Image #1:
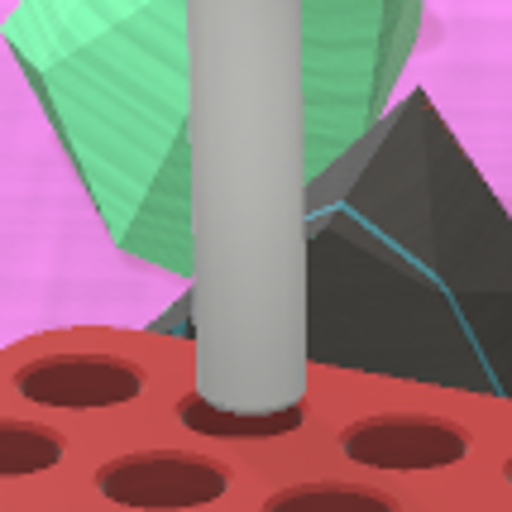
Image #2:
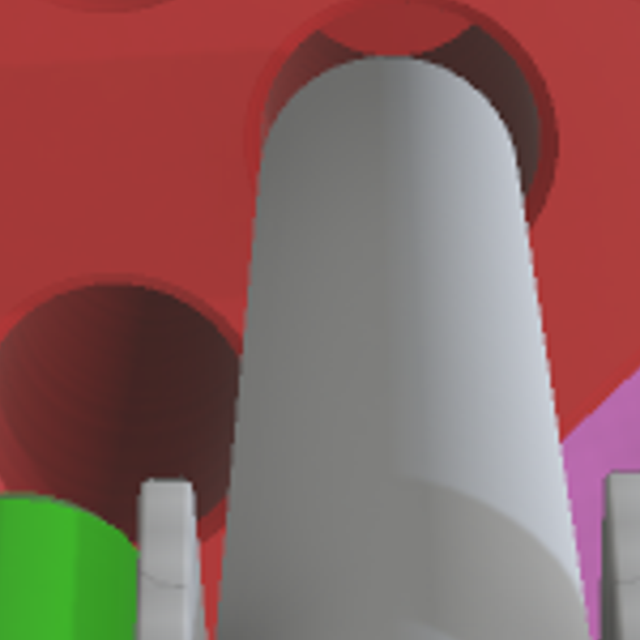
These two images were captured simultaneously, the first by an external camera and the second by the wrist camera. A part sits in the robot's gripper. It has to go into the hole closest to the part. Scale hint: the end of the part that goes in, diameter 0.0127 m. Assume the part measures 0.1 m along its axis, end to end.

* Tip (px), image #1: [252, 393]
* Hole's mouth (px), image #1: [242, 410]
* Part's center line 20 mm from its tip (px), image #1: [248, 236]
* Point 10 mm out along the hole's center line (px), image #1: [240, 333]
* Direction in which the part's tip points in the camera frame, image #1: [-0.09, 0.88, 0.46]
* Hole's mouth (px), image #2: [400, 143]
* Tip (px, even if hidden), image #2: [388, 176]
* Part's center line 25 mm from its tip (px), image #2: [393, 341]
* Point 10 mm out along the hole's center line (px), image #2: [402, 201]
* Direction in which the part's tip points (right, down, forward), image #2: [0.06, -0.17, 0.98]
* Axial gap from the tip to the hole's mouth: 0.002 m
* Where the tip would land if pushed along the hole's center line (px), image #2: [387, 163]
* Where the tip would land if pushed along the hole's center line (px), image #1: [252, 411]
